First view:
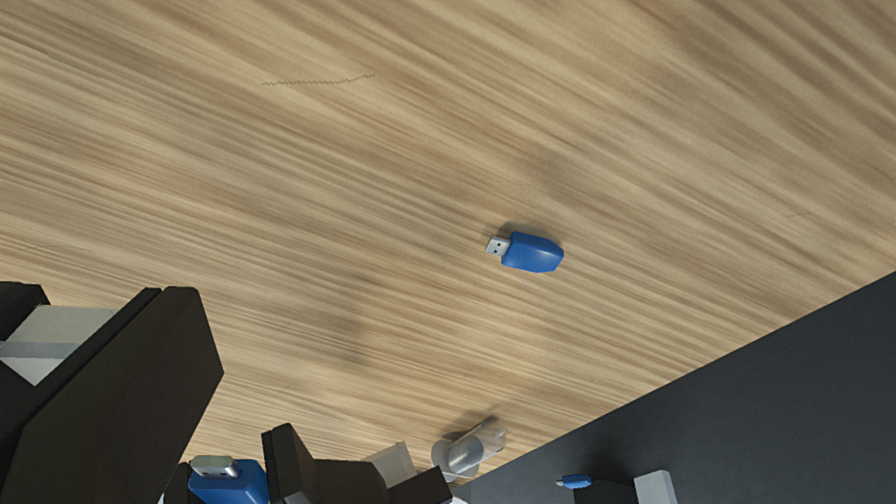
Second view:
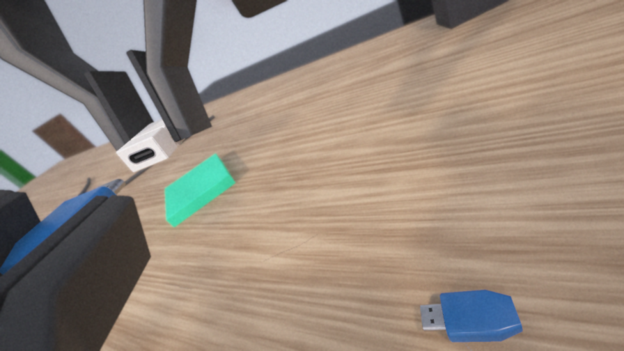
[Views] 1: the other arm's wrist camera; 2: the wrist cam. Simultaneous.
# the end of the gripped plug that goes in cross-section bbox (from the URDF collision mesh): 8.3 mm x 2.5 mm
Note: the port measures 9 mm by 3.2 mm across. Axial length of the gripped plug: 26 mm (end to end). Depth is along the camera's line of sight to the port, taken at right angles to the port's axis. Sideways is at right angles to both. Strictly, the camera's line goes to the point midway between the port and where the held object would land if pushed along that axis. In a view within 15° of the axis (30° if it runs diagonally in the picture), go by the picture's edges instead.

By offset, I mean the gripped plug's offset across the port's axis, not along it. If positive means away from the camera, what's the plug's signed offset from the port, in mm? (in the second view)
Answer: -4 mm
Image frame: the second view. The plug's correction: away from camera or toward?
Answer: Away from the camera.
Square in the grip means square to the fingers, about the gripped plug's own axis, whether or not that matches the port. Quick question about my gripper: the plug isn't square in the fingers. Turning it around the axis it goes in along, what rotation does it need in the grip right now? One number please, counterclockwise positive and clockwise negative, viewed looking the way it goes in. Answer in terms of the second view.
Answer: -25.4°
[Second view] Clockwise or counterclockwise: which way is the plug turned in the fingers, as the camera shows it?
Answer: counterclockwise
